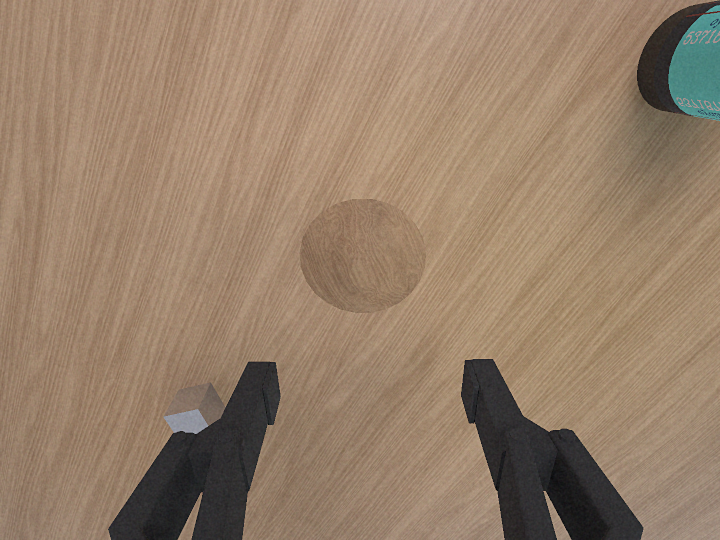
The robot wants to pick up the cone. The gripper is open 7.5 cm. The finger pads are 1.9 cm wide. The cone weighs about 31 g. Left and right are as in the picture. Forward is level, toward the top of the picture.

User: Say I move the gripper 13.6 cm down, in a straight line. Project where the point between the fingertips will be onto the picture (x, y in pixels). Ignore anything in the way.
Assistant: (368, 245)

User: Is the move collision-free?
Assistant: No

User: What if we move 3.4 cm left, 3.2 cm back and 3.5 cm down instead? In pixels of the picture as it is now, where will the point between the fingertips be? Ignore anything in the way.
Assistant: (302, 379)

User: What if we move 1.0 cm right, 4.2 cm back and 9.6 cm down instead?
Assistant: (383, 328)

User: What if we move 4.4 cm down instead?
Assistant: (369, 318)

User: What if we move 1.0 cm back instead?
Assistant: (369, 396)
